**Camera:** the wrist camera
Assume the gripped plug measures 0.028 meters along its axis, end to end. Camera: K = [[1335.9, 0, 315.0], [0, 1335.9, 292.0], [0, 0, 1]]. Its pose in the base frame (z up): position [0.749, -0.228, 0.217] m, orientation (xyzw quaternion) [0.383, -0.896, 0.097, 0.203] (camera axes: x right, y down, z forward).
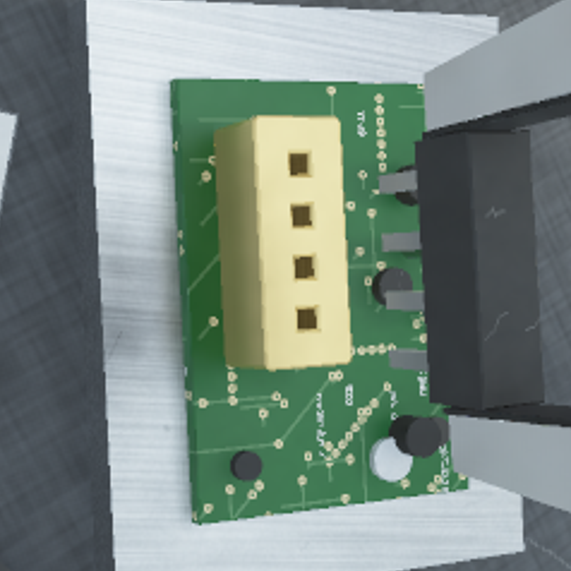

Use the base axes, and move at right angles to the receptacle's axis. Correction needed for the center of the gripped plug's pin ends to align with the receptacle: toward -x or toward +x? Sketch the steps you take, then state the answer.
Move toward the bottom of the picture ≈ -5.5 mm, along [-0.79, 0.62, 0.00]
Move further from the camera ≈ -0.9 mm, along [-0.62, -0.79, 0.00]
x: -5.5 × -0.79 + -0.9 × -0.62 = 4.9 mm
Answer: +x
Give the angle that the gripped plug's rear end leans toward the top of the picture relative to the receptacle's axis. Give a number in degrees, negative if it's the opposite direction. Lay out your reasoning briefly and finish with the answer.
Leading end at (391, 271)
20 mm back along its center line: (470, 269)
If it were straight, that would be at (470, 266)
The difference has a component of 3.8 px toward the bottom of the picture
At about 8.03 px/mm, that's 3.8 / 8.03 = 0.5 mm
Its rear end leans asin(0.5 / 20) = 1° that way, so its leading end points toward the top of the picture
Answer: -1
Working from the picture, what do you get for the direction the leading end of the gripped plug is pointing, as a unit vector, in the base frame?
[0.02, -0.02, -1.00]
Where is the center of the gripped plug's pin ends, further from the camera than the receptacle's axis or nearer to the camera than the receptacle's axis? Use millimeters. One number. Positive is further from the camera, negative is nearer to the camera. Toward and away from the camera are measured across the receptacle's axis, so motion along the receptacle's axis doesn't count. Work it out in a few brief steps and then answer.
Leading end at (391, 271), receptacle at (304, 241)
Gap along the axis ≈ 24.9 mm
Pushed straight in, it lands at (313, 276)
Its miss has a component of 5.4 px further from the camera
Scale that way ≈ 5.82 px/mm
Offset = 5.4 / 5.82 = 0.9 mm
Answer: +0.9
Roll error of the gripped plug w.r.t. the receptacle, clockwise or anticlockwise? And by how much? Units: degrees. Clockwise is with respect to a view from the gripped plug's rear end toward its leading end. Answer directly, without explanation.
1° anticlockwise
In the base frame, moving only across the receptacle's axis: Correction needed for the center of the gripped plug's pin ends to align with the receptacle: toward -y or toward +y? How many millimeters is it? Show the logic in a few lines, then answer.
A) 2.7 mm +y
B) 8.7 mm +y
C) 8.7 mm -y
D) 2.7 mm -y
Move toward the bottom of the picture ≈ -5.5 mm, along [-0.79, 0.62, 0.00]
Move further from the camera ≈ -0.9 mm, along [-0.62, -0.79, 0.00]
y: -5.5 × 0.62 + -0.9 × -0.79 = -2.7 mm
Answer: D
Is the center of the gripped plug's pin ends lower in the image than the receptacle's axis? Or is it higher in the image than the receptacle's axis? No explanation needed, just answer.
Lower
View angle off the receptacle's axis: 26°
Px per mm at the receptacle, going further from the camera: 5.8
